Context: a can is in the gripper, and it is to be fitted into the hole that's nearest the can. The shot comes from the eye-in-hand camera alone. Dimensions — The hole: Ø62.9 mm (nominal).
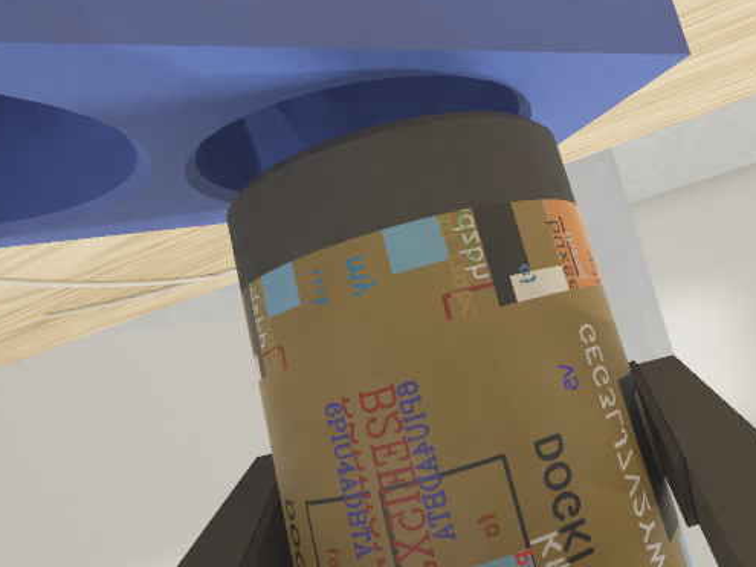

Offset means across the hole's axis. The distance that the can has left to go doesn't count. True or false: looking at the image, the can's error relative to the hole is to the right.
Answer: True
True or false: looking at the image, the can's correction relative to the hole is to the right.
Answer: False
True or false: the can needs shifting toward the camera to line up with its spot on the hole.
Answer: False
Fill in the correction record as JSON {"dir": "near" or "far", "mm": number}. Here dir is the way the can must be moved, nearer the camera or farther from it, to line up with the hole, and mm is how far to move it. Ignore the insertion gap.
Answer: {"dir": "far", "mm": 4.6}
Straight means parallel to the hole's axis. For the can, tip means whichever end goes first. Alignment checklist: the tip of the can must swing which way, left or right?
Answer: right
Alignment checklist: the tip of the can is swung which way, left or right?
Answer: left
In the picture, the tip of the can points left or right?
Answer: left
